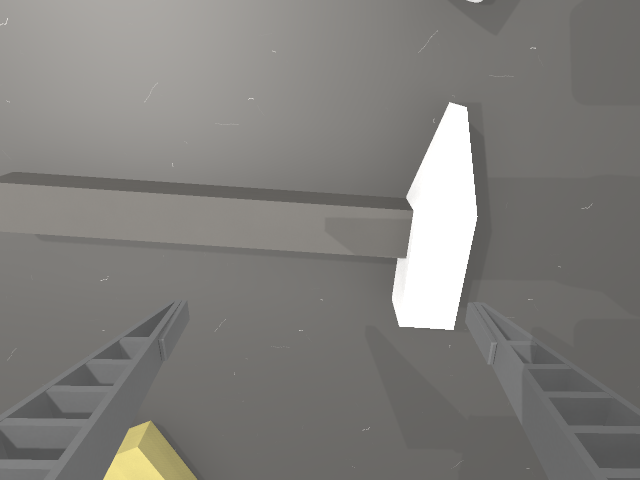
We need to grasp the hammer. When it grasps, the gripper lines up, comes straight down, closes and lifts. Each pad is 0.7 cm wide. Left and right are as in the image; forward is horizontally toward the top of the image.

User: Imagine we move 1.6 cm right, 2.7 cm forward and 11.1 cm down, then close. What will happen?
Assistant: A finger hits the hammer on the way in.

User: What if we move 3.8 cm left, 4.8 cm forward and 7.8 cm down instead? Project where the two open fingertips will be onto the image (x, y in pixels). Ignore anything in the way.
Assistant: (144, 126) and (342, 127)

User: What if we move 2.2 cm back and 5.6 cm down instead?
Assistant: (230, 289) and (424, 290)

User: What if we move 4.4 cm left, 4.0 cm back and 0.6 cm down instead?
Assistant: (89, 392) and (330, 395)

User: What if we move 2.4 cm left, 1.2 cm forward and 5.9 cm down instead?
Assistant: (171, 217) and (375, 218)
